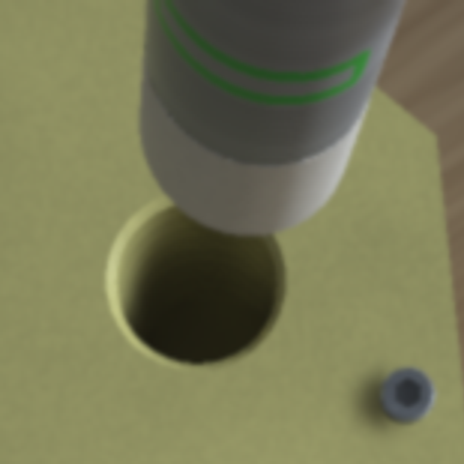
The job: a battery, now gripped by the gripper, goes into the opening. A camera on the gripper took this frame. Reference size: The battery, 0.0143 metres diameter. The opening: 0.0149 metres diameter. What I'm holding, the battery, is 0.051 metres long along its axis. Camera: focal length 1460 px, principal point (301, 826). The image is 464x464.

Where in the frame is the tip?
(244, 133)

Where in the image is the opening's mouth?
(196, 280)

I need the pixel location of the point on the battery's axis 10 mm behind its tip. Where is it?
(261, 53)

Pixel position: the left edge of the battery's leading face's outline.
(139, 139)

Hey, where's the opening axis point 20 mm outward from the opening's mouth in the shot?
(180, 189)

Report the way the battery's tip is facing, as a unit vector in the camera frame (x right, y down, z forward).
[-0.14, 0.02, 0.99]

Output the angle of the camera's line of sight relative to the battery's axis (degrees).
27.0 degrees

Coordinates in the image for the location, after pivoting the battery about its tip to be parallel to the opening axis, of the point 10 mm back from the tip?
(239, 59)

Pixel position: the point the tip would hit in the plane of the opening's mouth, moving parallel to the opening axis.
(255, 305)

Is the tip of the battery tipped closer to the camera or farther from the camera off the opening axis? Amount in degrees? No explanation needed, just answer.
closer, 1.2 degrees

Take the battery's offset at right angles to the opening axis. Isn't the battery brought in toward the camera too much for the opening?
Yes

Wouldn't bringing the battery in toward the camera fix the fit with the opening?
No

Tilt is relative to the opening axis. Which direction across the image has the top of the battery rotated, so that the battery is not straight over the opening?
Right

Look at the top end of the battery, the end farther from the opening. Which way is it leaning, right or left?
Right
